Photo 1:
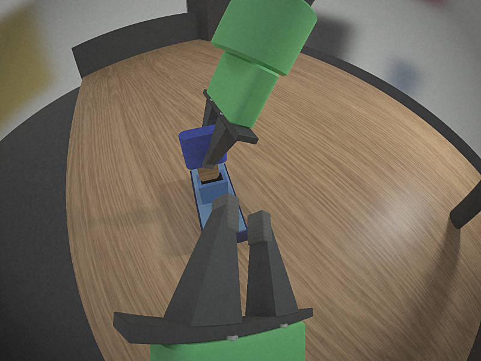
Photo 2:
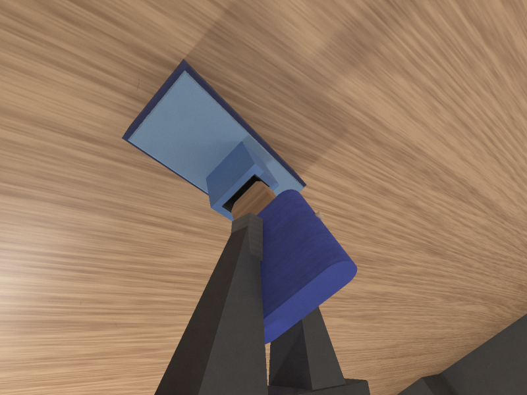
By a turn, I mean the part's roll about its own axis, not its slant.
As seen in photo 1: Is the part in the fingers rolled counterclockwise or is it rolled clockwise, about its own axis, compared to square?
Clockwise
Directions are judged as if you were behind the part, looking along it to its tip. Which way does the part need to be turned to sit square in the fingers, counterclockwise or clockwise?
Counterclockwise
